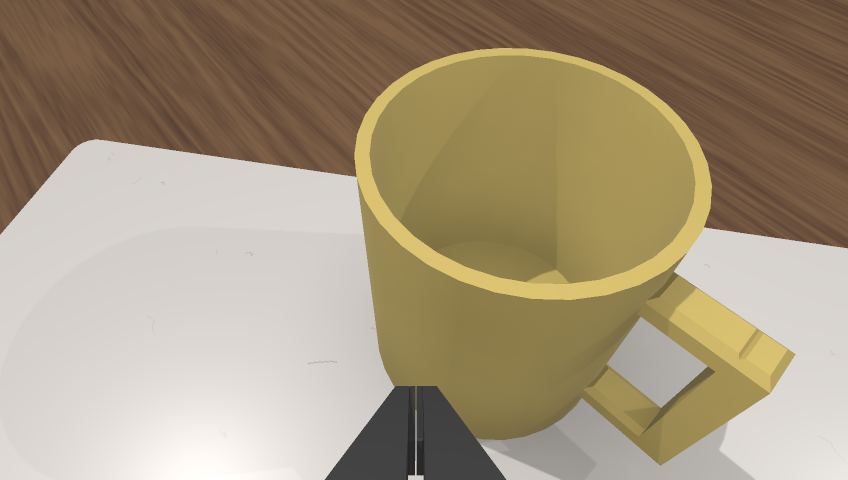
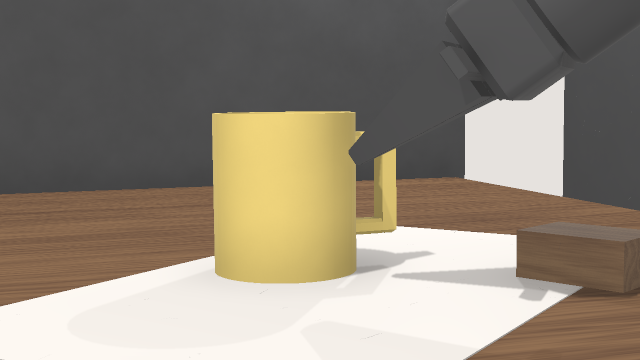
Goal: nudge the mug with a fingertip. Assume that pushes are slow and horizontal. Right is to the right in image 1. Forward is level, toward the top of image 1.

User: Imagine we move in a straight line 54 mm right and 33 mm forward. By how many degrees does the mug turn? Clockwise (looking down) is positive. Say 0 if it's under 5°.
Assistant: -27
